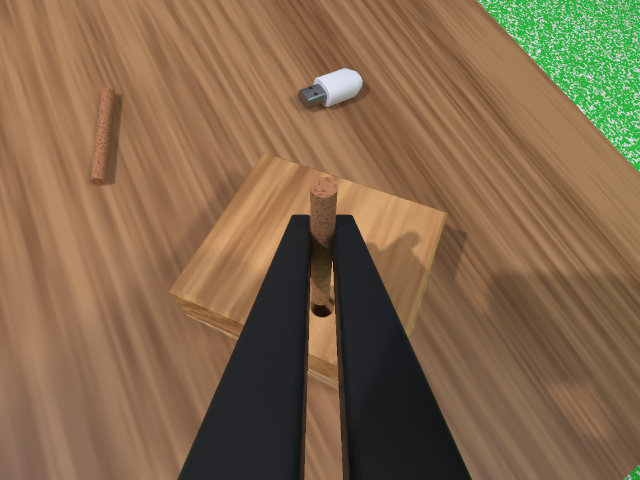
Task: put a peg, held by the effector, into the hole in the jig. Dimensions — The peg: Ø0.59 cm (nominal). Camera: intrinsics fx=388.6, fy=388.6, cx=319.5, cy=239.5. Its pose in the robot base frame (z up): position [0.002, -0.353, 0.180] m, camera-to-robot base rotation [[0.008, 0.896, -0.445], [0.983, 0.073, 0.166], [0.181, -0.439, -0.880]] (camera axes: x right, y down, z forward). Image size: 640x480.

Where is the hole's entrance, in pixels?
(322, 305)
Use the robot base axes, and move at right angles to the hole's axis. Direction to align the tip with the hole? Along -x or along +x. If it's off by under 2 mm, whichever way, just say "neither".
neither
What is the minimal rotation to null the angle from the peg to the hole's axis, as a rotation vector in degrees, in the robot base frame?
[1, 3, 1]
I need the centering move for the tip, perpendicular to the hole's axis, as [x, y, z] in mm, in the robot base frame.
[0.6, 0.7, 0.2]
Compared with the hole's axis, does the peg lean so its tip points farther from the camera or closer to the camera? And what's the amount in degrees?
Closer, 3 deg
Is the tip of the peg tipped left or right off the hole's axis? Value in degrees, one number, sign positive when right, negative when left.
-1
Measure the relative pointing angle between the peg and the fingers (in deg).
67 deg
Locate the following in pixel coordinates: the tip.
(320, 296)
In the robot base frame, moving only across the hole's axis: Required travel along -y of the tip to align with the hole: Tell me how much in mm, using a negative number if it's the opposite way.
-0.7
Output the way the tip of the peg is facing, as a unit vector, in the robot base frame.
[0.14, 0.17, -0.98]
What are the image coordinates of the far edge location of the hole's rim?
(322, 294)
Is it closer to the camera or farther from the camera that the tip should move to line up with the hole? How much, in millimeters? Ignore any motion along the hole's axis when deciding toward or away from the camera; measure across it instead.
Closer, 0.6 mm
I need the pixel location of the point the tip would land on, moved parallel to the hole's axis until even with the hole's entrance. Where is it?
(320, 303)
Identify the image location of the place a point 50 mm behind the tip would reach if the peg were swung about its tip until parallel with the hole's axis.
(320, 205)
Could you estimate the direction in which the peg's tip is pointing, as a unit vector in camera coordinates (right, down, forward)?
[-0.01, 0.56, 0.83]
